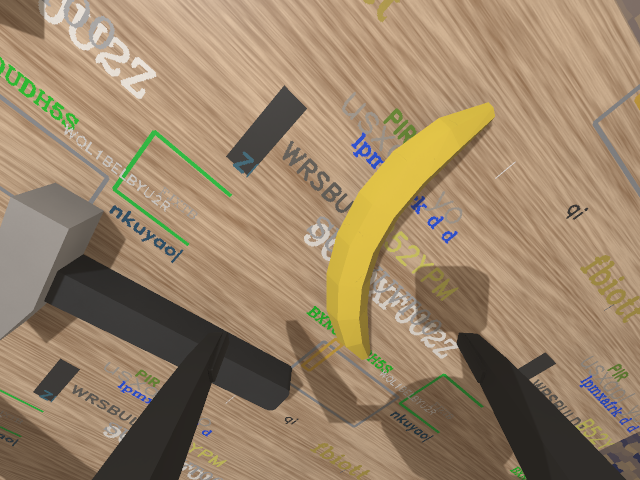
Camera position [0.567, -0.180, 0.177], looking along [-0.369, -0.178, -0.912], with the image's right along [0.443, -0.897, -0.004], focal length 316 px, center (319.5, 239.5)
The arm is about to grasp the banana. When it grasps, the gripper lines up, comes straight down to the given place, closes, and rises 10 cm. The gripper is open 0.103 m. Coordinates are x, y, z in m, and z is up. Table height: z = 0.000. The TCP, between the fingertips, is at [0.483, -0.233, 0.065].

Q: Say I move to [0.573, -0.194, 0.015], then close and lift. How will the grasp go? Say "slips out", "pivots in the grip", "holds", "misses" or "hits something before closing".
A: misses

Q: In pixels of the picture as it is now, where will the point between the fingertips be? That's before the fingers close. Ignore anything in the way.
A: [352, 99]
